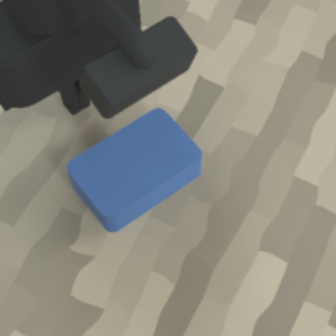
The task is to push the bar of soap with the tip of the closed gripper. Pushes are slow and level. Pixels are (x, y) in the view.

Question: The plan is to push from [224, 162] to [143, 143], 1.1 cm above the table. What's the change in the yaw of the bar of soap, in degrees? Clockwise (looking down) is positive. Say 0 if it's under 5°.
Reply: -33
